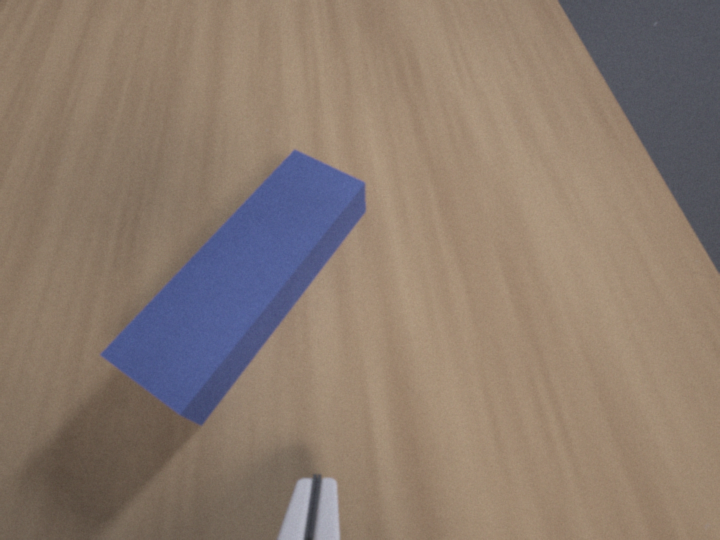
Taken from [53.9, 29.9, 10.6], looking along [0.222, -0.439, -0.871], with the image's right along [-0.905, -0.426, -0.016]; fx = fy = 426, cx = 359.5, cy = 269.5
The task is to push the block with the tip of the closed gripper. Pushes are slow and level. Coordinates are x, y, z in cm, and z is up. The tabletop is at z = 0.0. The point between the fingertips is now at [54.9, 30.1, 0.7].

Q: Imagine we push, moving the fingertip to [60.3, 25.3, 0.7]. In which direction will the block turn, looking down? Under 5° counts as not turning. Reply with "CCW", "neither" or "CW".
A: CW

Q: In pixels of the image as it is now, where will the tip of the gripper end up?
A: [229, 231]
